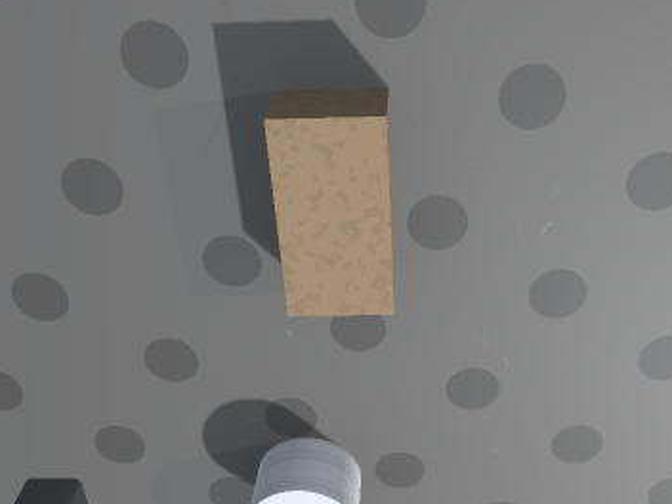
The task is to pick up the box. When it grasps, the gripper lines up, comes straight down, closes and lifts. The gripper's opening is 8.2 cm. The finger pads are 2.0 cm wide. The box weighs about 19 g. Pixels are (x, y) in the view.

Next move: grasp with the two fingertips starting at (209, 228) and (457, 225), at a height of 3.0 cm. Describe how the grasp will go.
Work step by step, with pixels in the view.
Way in: clear.
Between the pads: nothing. They close 0.3 cm short of it.
Answer: The fingers miss it, and close on air.
